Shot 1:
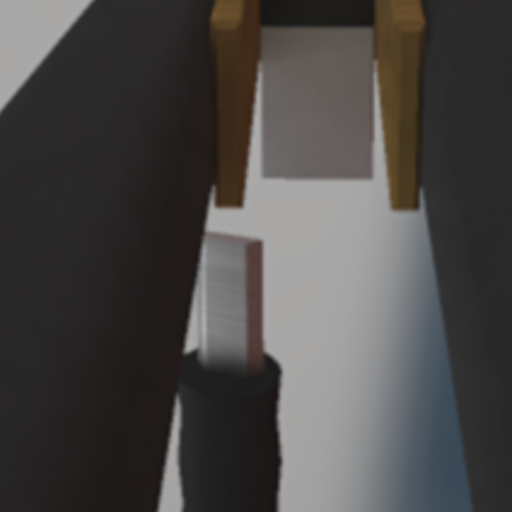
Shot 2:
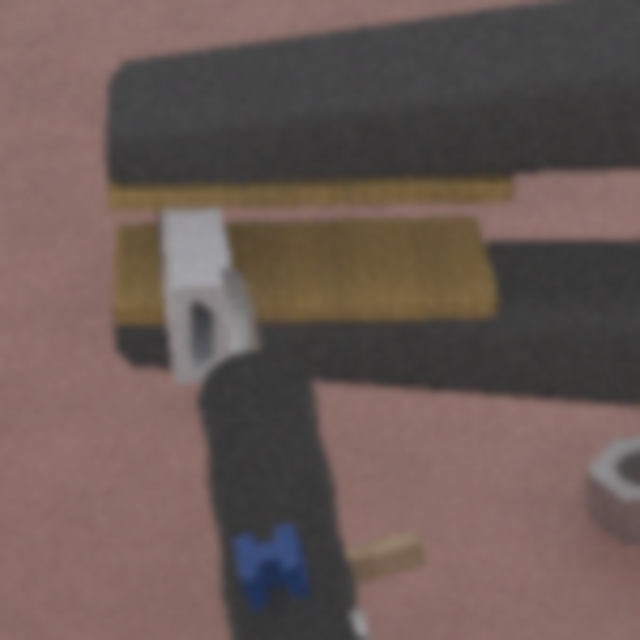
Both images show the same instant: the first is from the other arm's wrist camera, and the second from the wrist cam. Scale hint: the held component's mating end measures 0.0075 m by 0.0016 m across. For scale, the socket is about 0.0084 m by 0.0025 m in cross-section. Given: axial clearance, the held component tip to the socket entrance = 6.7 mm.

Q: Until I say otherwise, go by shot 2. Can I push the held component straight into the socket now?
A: Not yet. Roll the held component 16° clockwise, as seen from its tail end. Move the held component 3.8 mm to the left and 8.9 mm further from the camera. Then slide it straight in.
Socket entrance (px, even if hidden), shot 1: (317, 168)
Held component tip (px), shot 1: (227, 237)
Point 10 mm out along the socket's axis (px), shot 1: (316, 255)
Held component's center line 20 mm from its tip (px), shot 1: (229, 408)
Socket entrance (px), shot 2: (203, 334)
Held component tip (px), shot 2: (238, 294)
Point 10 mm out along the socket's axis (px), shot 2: (212, 401)
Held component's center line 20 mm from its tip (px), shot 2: (263, 441)
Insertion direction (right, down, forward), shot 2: [-0.03, -0.68, 0.73]
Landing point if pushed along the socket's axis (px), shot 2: (231, 252)
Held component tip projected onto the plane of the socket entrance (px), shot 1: (226, 177)
